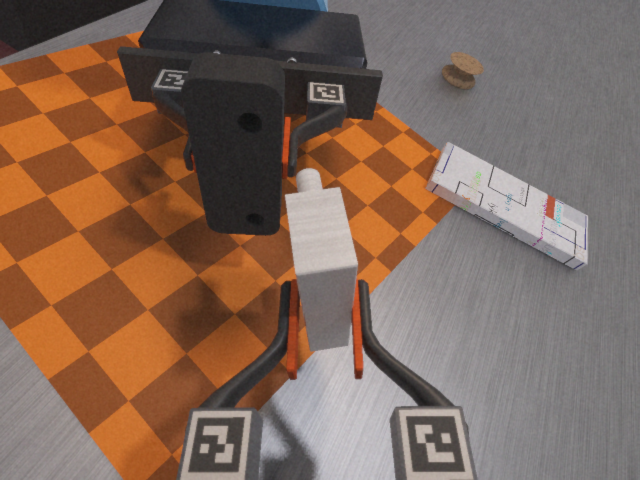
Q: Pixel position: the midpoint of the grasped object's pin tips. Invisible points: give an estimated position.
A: [311, 218]
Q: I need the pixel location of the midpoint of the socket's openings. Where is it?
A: [252, 178]
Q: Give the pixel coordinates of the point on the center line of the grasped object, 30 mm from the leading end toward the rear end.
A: [323, 291]
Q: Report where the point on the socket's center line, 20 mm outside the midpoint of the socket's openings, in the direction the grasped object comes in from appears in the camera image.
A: [247, 217]
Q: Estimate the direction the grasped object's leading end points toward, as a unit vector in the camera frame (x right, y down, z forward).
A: [-0.15, -0.84, 0.53]
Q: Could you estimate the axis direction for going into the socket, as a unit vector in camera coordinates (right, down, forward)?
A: [-0.01, -0.78, 0.63]
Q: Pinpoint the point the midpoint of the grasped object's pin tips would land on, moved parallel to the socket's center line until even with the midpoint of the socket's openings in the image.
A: [311, 193]
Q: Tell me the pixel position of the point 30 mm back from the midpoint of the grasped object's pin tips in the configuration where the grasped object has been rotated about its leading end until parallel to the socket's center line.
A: [311, 287]
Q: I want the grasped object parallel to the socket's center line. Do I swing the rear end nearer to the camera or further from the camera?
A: nearer
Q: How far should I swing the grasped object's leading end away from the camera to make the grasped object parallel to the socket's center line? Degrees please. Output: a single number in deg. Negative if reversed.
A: 5
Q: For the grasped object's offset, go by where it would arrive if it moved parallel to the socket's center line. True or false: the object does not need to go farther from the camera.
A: True
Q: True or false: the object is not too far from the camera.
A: False
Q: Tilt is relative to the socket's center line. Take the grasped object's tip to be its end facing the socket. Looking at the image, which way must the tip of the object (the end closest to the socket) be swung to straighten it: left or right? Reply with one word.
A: right
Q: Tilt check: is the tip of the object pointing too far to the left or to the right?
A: left
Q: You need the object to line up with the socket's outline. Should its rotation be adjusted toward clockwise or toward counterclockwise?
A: It should be adjusted toward clockwise.
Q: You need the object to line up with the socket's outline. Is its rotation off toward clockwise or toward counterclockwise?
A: It's off toward counterclockwise.
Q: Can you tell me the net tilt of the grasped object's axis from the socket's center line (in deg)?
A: 10°
